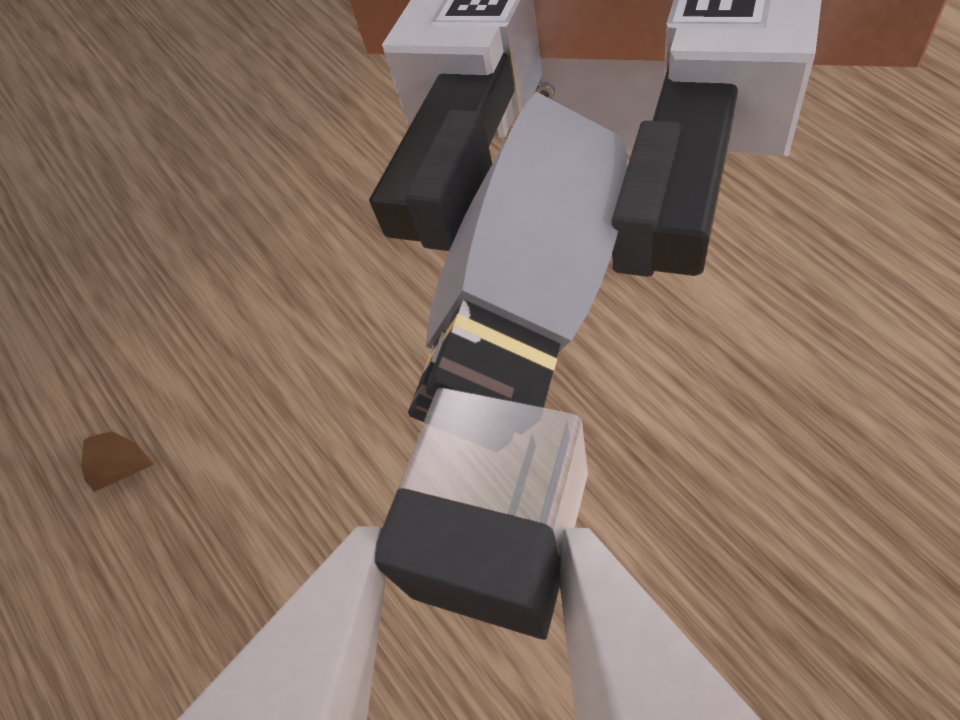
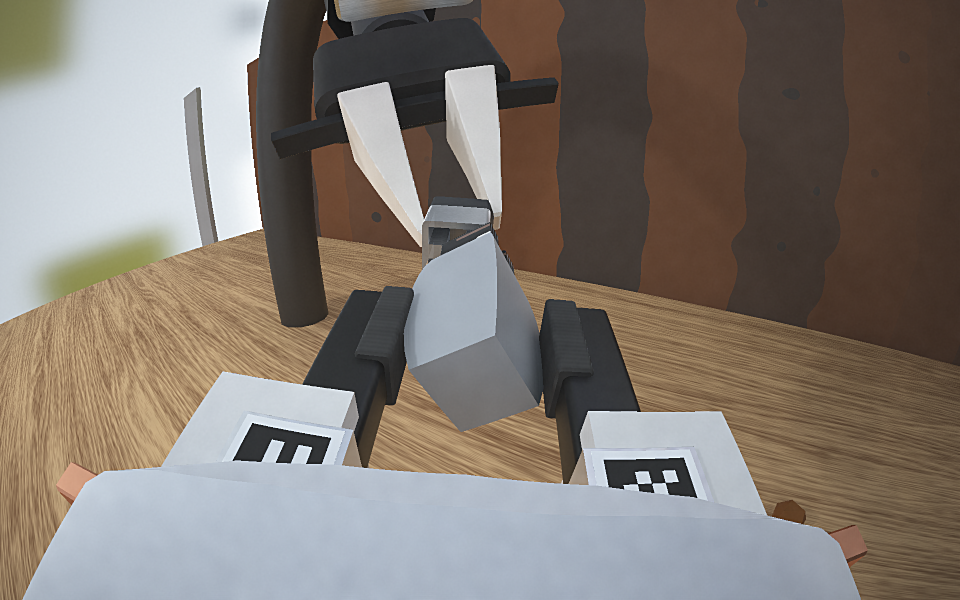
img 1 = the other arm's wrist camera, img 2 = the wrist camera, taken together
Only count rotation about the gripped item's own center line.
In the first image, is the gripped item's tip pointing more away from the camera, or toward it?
toward
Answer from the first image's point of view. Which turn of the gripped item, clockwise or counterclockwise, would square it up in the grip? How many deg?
31° counterclockwise
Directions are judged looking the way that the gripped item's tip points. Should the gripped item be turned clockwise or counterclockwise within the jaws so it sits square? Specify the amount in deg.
31° clockwise
